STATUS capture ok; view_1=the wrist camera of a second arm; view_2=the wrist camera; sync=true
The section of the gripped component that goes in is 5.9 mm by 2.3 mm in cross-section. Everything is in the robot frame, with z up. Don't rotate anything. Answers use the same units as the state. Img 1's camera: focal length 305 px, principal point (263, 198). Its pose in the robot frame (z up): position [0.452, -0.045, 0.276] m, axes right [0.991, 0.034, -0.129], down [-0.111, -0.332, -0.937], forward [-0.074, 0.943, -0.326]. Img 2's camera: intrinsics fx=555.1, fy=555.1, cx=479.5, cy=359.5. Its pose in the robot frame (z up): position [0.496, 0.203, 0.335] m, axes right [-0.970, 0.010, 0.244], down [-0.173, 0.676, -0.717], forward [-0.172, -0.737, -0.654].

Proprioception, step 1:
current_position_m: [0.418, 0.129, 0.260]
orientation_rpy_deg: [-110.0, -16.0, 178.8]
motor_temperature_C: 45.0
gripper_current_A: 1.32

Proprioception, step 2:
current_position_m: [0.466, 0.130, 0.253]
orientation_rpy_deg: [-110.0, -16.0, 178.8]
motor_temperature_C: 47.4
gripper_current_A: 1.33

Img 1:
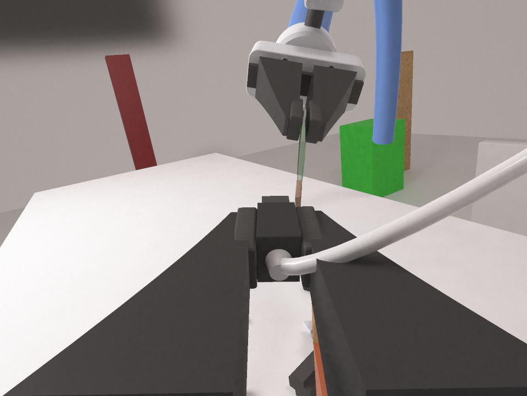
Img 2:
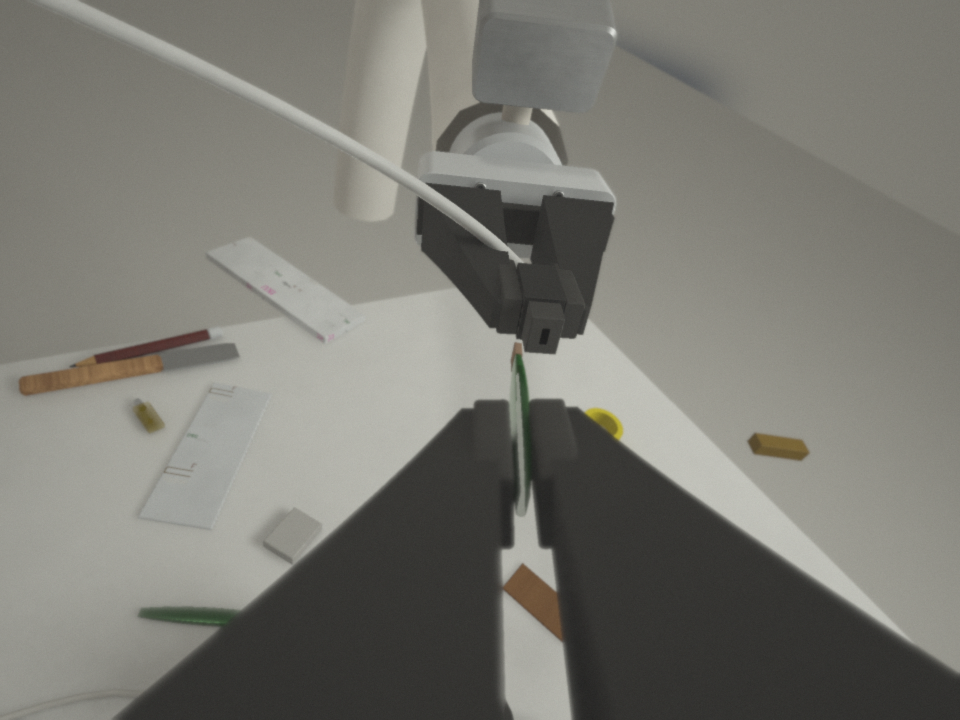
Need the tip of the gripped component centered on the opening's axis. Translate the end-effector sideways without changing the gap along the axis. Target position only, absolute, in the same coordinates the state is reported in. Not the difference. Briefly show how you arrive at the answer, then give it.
Now at [0.466, 0.130, 0.253]
Move by [-0.010, 0.000, 0.001]
x: 0.466 - 0.010 = 0.456
y: 0.130 + 0.000 = 0.130
z: 0.253 + 0.001 = 0.254
Answer: [0.456, 0.130, 0.254]
